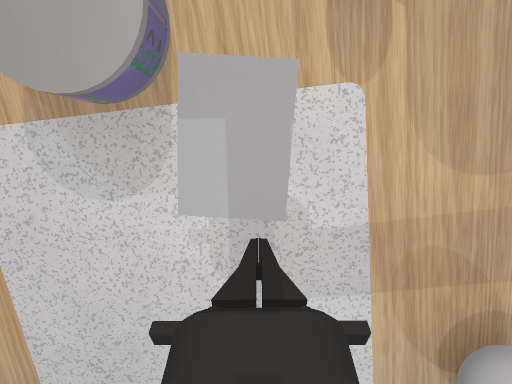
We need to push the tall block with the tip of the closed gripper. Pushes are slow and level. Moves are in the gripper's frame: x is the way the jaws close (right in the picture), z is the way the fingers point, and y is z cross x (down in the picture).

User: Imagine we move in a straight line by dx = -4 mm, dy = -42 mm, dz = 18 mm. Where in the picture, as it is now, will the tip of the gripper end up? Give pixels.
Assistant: [250, 167]

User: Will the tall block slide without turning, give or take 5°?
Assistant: Yes
